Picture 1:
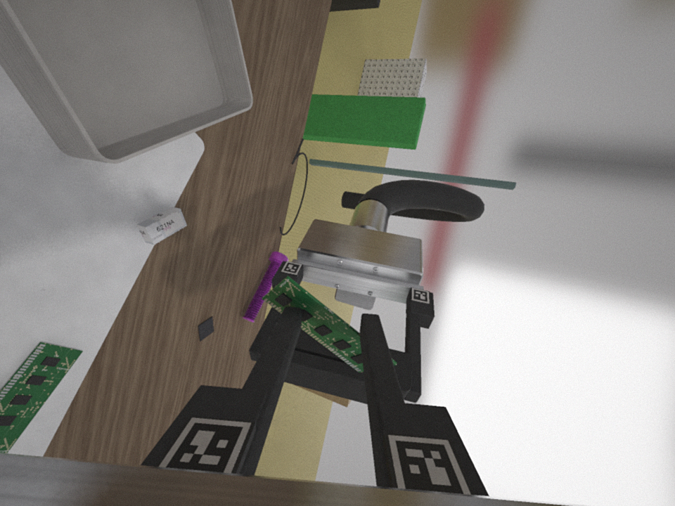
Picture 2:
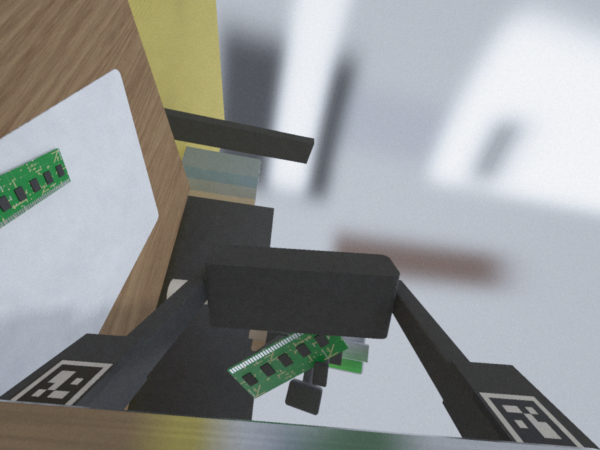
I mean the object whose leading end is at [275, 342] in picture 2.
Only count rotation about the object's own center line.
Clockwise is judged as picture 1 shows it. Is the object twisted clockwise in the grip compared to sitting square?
yes
